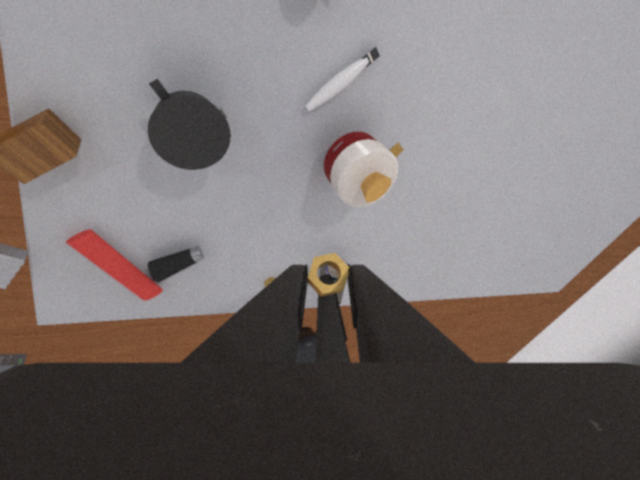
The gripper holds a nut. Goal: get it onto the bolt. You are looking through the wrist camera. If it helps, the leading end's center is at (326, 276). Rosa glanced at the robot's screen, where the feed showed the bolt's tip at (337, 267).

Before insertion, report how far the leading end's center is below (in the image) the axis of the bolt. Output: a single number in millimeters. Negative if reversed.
4.5
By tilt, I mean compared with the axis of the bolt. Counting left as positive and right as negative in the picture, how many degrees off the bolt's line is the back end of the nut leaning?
-10°
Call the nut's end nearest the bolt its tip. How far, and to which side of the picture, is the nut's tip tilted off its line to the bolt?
10° to the left
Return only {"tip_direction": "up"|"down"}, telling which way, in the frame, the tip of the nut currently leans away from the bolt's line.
{"tip_direction": "down"}
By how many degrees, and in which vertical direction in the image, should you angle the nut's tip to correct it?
11° up
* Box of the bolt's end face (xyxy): [327, 257, 347, 277]
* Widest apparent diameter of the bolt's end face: 20 px
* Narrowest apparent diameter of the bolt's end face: 20 px
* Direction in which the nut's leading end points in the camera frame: [-0.14, 0.32, 0.94]
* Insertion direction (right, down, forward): [0.03, 0.13, 0.99]
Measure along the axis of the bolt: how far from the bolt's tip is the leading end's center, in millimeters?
Unclear from nearly end-on: about 7 to 23 mm. A look from the side would settle it.
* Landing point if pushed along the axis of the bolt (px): (327, 276)
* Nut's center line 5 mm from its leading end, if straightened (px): (325, 276)
